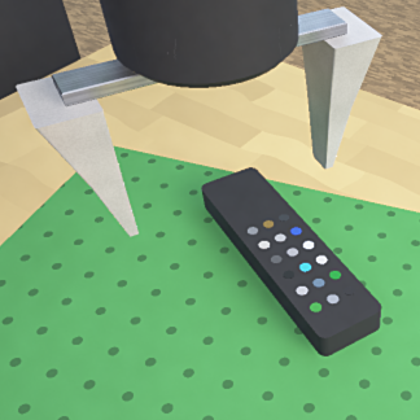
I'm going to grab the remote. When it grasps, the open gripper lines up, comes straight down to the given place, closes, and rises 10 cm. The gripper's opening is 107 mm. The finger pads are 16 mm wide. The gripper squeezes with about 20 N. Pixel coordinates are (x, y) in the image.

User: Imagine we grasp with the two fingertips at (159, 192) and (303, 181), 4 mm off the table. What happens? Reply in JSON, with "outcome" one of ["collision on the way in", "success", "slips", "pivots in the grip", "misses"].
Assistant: {"outcome": "slips"}
